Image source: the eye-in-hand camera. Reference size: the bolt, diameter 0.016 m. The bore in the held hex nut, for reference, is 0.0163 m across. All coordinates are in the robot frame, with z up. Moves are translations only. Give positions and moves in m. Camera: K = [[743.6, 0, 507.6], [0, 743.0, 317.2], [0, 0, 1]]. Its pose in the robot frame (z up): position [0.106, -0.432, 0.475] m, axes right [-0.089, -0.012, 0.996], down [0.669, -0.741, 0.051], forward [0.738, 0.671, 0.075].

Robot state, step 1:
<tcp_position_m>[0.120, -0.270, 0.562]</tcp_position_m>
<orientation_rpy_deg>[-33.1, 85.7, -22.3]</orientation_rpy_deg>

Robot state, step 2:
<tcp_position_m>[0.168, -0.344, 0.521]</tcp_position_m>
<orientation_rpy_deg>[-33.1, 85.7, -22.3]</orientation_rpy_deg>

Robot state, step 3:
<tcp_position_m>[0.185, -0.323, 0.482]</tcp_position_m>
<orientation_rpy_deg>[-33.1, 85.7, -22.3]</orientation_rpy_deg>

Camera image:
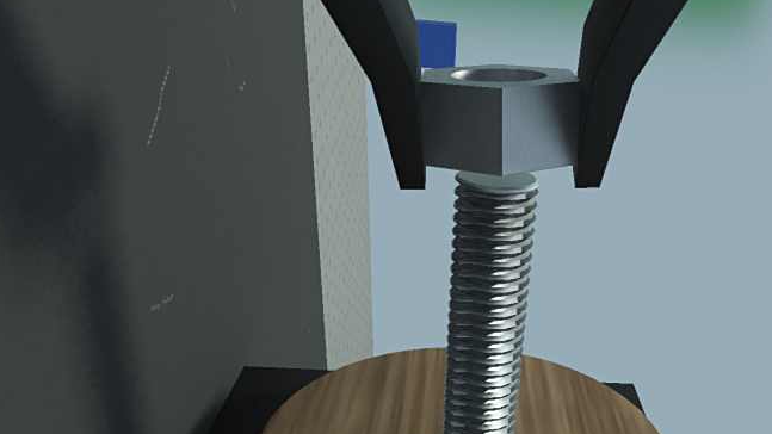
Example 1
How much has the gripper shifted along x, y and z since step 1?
[0.065, -0.053, -0.080]
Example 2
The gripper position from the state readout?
[0.185, -0.323, 0.482]
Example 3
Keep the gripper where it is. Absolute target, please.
[0.185, -0.323, 0.482]
